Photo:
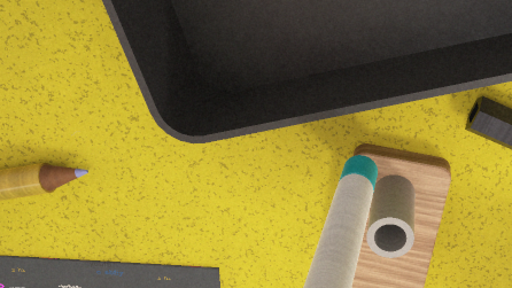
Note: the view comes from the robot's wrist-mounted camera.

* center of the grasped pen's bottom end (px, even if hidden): (361, 169)
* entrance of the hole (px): (390, 238)
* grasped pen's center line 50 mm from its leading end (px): (335, 261)
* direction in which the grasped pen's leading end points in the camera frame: [0.04, -0.46, 0.89]
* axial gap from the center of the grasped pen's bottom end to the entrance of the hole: 9.0 mm
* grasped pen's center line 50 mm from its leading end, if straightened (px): (344, 261)
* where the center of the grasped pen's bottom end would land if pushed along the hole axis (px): (363, 156)

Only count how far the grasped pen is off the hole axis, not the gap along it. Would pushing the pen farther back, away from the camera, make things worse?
No

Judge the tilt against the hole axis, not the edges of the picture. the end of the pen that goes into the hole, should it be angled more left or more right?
left

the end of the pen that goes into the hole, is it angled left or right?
right
